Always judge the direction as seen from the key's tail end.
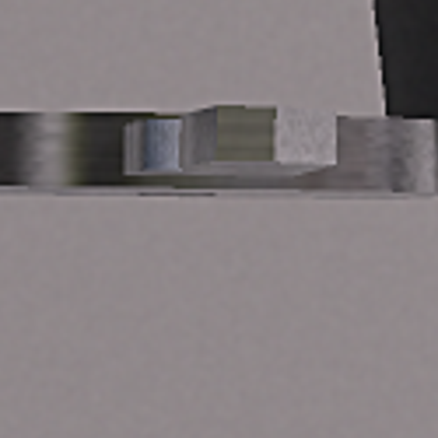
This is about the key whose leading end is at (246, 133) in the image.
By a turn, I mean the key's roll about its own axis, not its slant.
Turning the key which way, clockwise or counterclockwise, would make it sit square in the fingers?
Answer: clockwise
